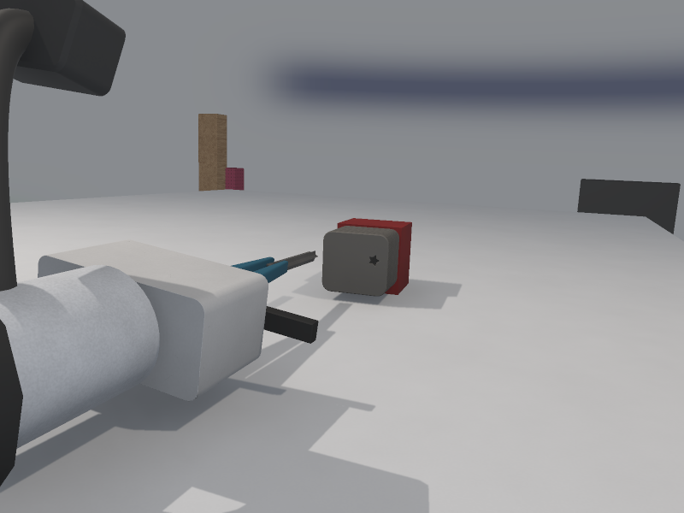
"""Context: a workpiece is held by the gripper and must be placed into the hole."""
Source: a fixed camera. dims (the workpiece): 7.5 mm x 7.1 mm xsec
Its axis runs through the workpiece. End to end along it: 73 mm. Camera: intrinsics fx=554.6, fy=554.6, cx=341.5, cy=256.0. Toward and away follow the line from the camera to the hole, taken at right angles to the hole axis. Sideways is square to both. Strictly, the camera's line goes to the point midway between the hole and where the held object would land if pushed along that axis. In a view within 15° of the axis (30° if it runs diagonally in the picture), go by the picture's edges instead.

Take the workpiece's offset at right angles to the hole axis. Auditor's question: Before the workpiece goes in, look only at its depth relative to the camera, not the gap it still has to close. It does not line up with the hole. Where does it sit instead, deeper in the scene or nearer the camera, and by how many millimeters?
Deeper in the scene, 34 mm
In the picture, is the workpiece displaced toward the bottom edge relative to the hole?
No
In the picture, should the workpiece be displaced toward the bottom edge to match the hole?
Yes
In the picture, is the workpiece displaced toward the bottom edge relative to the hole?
No
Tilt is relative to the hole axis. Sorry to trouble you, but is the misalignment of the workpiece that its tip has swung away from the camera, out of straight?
Yes
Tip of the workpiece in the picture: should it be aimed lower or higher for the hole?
higher
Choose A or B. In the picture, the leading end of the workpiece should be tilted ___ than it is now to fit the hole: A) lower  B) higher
B
